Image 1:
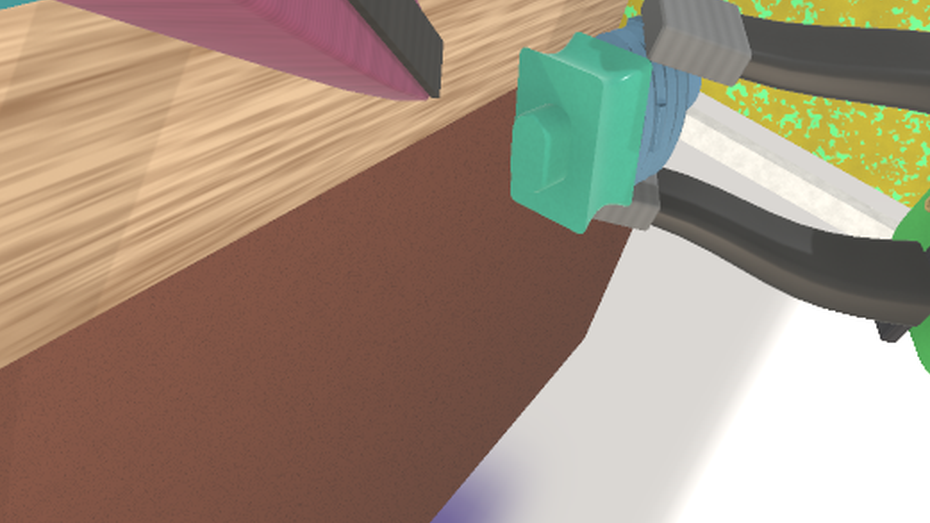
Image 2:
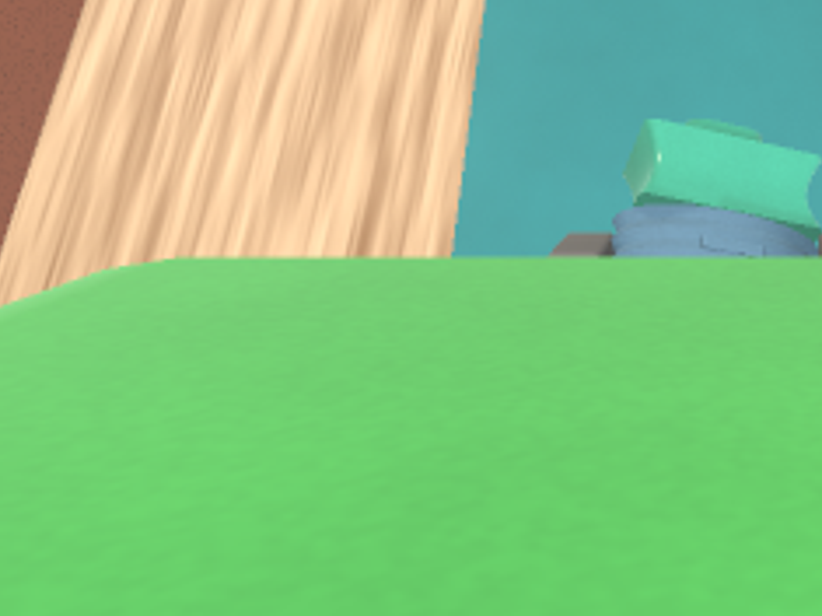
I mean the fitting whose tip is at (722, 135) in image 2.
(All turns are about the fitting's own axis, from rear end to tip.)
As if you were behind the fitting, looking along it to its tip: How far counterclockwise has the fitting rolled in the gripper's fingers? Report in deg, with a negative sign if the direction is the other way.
-19.1
